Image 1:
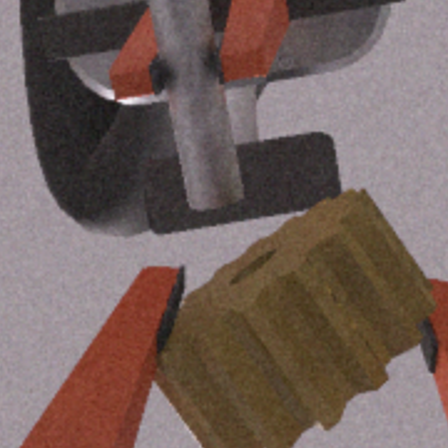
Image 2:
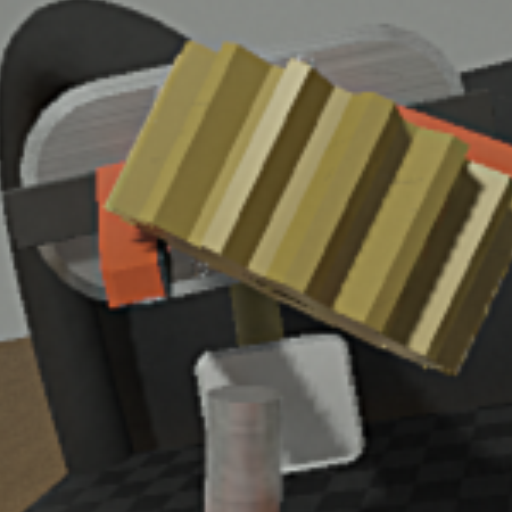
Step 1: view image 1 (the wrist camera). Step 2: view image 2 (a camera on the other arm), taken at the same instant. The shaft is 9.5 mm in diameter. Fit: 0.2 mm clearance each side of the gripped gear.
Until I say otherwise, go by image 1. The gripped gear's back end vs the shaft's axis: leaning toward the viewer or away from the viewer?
Toward
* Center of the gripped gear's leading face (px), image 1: (252, 267)
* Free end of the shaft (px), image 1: (216, 200)
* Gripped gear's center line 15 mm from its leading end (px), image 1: (301, 337)
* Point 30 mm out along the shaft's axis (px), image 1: (247, 358)
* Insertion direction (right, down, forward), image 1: [-0.16, -0.97, -0.18]
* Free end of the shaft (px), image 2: (244, 393)
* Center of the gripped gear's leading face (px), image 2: (278, 292)
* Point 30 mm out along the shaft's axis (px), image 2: (248, 148)
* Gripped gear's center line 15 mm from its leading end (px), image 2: (330, 183)
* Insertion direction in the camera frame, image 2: [-0.01, 0.99, 0.15]
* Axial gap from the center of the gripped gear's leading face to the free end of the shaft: 13 mm
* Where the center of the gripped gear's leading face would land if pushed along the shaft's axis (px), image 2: (276, 391)
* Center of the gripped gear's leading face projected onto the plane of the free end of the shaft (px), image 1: (239, 198)
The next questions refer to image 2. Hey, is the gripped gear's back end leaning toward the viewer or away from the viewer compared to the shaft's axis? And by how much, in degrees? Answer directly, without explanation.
Away, 10°
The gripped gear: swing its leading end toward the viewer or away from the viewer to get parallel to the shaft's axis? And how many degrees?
Away, 10°
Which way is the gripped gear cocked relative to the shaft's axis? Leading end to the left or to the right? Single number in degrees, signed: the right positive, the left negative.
-25
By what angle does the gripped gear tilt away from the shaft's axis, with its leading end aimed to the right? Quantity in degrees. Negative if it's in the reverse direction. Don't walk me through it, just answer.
-25
